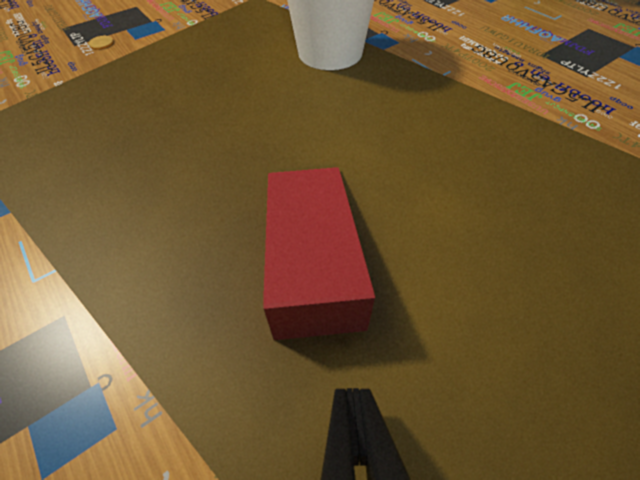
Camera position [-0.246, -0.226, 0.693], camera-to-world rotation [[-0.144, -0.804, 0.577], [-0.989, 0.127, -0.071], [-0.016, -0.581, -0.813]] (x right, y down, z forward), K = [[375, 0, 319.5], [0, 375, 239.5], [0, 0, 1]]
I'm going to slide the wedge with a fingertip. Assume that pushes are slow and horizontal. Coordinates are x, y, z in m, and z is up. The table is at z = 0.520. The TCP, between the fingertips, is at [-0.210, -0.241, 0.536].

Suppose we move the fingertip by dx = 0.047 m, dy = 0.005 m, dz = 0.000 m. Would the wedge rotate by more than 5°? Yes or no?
No
